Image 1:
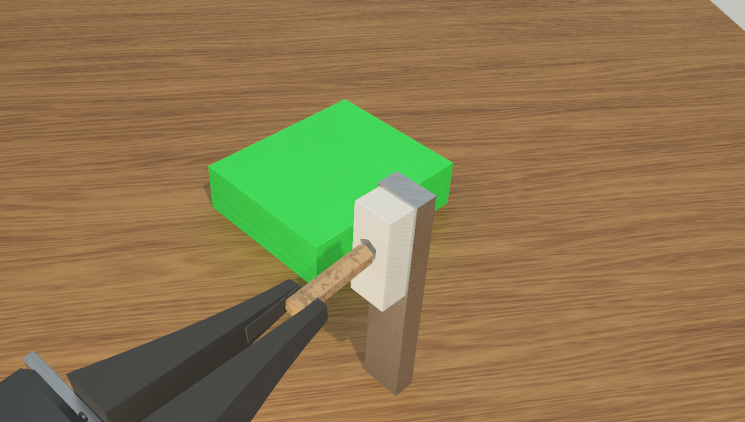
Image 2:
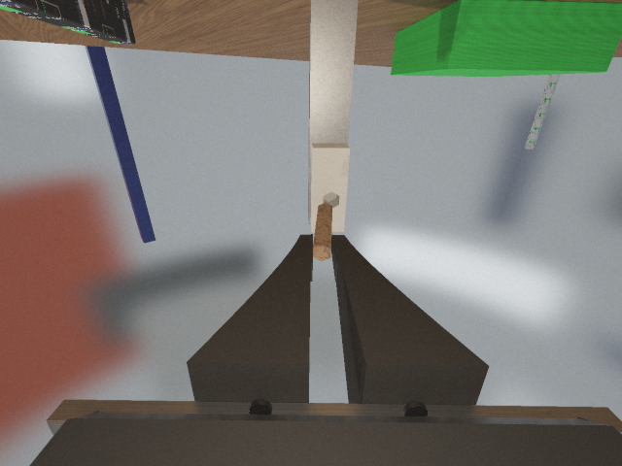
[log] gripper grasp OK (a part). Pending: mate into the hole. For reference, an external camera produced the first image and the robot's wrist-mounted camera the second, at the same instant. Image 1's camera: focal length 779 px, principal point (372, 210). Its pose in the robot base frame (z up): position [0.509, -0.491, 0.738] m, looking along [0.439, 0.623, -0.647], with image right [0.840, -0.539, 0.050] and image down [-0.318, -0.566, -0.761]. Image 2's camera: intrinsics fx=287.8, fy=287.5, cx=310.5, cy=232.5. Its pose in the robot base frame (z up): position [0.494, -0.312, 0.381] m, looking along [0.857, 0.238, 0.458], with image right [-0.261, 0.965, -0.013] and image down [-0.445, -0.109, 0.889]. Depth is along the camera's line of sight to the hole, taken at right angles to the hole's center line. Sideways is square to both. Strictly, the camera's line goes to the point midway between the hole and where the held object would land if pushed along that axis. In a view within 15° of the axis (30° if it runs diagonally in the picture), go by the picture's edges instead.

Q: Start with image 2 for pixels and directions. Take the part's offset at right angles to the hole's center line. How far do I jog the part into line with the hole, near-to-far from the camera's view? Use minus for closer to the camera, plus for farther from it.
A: -2.8 mm
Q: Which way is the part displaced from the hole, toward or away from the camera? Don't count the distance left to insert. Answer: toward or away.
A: away
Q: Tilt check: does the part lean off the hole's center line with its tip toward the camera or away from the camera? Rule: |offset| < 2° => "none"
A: none
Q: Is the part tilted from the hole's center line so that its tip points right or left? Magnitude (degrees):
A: right, 8°
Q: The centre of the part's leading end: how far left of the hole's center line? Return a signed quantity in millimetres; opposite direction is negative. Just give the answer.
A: 6.0
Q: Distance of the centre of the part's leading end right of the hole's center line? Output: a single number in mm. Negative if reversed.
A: -6.0
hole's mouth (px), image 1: (367, 249)
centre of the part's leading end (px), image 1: (365, 254)
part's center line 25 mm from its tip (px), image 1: (334, 278)
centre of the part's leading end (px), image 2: (325, 209)
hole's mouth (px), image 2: (331, 200)
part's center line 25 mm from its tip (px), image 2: (323, 226)
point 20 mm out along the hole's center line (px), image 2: (334, 211)
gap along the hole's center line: 7.1 mm
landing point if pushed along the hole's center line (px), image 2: (324, 206)
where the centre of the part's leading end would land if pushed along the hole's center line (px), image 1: (374, 247)
